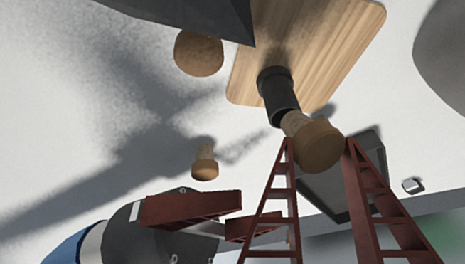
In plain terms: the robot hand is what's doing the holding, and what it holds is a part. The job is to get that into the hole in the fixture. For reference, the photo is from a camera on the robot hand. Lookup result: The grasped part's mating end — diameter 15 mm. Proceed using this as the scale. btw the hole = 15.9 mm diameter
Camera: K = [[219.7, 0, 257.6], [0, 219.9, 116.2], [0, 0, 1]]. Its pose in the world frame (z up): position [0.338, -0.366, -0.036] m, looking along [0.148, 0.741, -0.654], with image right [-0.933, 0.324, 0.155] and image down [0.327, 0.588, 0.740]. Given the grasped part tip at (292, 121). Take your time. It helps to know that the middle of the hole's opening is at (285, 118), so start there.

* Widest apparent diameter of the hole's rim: 30 px
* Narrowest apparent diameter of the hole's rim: 19 px
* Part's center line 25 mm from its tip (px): (323, 154)
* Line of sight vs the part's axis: 43°
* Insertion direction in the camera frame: [-0.16, -0.74, 0.65]
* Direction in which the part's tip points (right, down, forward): [-0.35, -0.48, 0.80]
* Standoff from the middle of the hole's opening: 9.7 mm
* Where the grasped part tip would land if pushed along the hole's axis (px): (287, 107)
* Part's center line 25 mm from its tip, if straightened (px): (308, 169)
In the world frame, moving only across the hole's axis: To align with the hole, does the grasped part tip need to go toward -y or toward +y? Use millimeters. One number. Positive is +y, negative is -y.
8.4
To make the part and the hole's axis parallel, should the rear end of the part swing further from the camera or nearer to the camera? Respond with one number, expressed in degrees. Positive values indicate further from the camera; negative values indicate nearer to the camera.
12
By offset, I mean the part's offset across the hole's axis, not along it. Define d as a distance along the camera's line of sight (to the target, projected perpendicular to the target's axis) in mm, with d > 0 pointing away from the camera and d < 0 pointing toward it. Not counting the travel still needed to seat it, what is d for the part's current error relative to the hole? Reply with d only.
-8.4
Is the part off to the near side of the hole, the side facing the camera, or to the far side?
near
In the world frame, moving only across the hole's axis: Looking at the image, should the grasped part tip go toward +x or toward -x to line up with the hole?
+x
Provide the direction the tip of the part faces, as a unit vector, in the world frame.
[0.29, 0.20, -0.94]
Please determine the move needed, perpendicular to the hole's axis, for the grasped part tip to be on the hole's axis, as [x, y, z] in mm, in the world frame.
[2.7, 8.4, 0.0]
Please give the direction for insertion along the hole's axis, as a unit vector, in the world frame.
[0.00, 0.00, -1.00]
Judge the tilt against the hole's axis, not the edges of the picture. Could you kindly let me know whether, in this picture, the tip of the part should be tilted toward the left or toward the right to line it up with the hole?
The tip should be tilted toward the right.
